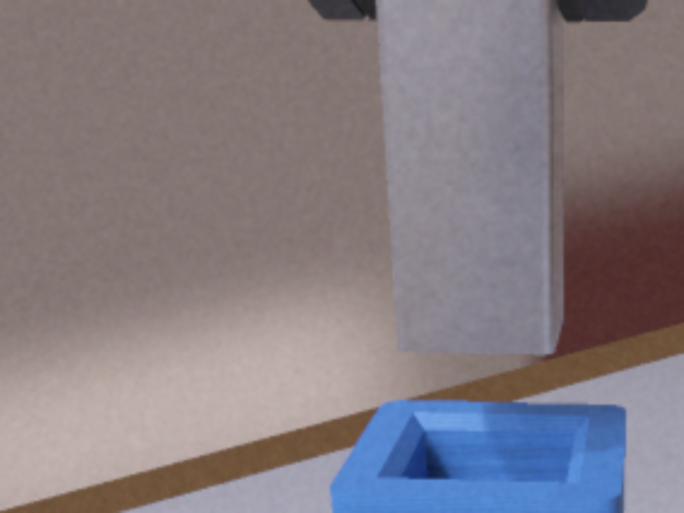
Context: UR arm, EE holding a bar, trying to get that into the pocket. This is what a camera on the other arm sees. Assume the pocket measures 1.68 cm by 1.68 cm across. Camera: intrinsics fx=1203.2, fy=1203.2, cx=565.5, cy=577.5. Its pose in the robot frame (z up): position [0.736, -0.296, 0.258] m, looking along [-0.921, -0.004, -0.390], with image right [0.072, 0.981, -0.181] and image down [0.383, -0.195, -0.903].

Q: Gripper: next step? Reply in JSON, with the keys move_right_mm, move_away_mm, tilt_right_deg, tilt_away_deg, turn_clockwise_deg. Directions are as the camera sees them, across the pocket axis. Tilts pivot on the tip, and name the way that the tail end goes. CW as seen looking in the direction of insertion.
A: {"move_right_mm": 0.2, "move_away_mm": 0.0, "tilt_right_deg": 0, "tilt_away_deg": 0, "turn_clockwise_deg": 0}
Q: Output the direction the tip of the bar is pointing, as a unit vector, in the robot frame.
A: [-0.06, -0.18, -0.98]
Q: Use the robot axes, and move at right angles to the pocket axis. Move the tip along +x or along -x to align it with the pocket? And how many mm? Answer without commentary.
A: 0.0 mm
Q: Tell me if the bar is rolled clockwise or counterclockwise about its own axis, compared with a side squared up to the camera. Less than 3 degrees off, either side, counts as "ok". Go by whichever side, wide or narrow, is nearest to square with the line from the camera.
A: Clockwise
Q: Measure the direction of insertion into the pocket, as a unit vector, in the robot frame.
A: [-0.07, -0.17, -0.98]
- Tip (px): (484, 332)
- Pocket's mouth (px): (490, 444)
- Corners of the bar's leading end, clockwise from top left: (422, 313), (564, 315), (553, 354), (395, 351)
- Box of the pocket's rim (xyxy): [394, 416, 575, 476]
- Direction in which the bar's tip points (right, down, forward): [0.00, 0.90, 0.44]
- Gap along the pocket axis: 11.8 mm
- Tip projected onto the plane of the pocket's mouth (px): (487, 444)
